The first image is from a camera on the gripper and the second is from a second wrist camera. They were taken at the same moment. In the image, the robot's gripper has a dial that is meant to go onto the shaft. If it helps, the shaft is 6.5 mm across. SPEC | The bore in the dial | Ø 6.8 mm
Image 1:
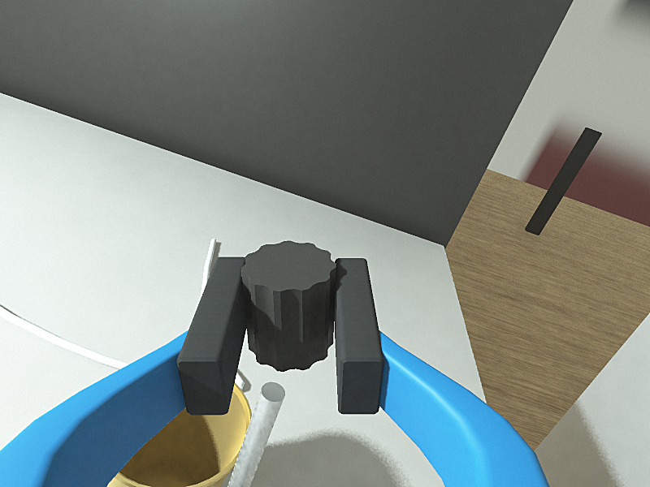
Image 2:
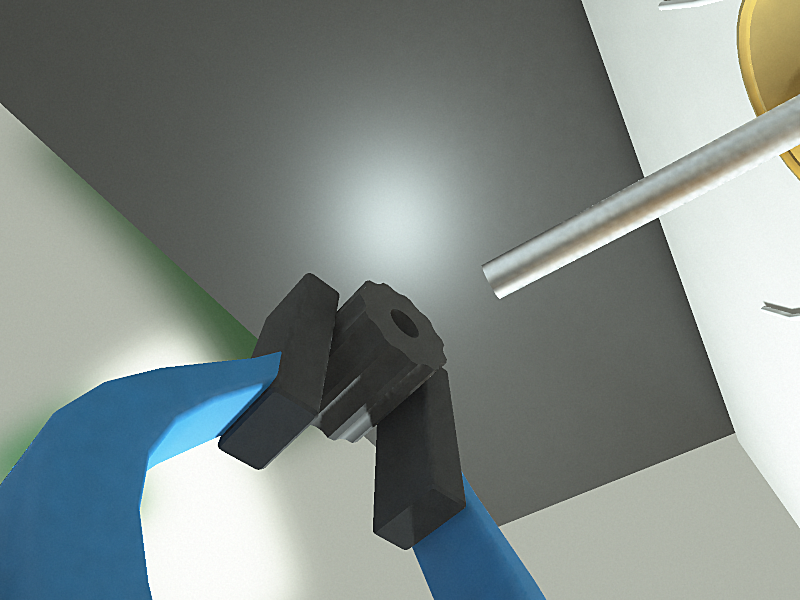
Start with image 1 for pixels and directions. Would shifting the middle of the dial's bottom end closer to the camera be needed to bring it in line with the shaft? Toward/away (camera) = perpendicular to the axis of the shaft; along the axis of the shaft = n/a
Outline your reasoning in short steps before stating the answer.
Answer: Image 1: leading end at [291, 340], shaft at [273, 391]
Image 2: leading end at [404, 323], shaft at [490, 281]
Let g be the gap along the axis, d the offset away from image 1's camera, and s the offset to the right in image 1
s ≈ -0.2 mm
In image 1 it looks 12.6 mm out along the axis: 0.68 g + 0.73 d = 12.6
In image 2 it looks 17.0 mm out along the axis: 0.99 g - 0.08 d + 0.07 s = 17.0
Solving: g = 17.3 mm, d = 1.2 mm
Answer: yes
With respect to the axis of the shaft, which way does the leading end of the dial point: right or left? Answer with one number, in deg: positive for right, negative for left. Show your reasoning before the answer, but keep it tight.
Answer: Leading end at [291, 340]
20 mm back along its center line: [289, 273]
If it were straight, that would be at [314, 275]
The difference has a component of 24.6 px left
At about 4.44 px/mm, that's 24.6 / 4.44 = 5.5 mm
Its back end leans asin(5.5 / 20) = 16° that way, so its leading end points right
Answer: +16
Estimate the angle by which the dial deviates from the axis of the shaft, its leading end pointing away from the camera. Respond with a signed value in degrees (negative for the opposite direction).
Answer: +4
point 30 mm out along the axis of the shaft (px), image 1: [305, 303]
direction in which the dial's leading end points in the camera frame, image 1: [-0.03, 0.87, 0.50]
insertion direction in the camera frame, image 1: [-0.31, 0.83, 0.46]
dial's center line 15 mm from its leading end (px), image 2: [352, 373]
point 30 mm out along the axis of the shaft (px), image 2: [346, 358]
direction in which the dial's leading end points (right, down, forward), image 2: [0.67, -0.65, -0.36]
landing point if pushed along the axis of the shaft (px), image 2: [489, 278]
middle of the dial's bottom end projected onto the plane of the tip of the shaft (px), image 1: [273, 388]
